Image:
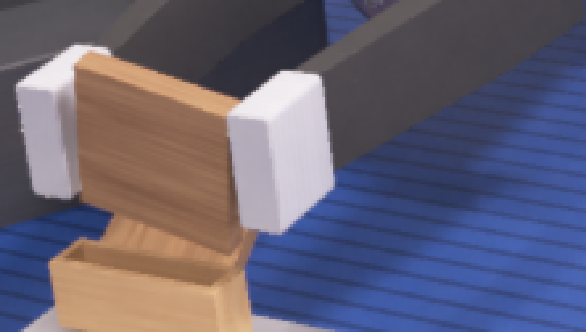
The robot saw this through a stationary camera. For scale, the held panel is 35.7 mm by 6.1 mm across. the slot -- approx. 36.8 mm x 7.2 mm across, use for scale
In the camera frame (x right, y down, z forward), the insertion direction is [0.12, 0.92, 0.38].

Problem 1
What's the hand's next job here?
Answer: Tilt the held panel's back end 5° left and 14° farther from the camera, pivoting on its leading end. Shift the held panel 5 mm left and 6 mm closer to the camera. Then guide it straight in.
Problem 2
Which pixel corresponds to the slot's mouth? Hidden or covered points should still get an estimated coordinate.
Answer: (145, 264)
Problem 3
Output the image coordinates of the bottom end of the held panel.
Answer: (162, 220)
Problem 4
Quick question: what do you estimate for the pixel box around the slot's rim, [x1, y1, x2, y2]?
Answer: [62, 242, 229, 286]
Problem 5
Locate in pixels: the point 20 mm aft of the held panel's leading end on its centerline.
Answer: (159, 144)
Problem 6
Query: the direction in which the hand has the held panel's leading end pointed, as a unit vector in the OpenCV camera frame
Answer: [0.01, 0.81, 0.58]
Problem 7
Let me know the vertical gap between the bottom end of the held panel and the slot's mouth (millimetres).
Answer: 6
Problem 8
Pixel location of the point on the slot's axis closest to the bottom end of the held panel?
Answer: (140, 236)
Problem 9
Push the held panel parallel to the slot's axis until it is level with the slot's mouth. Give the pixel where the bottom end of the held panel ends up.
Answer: (166, 248)
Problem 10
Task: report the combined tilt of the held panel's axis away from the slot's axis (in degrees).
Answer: 15
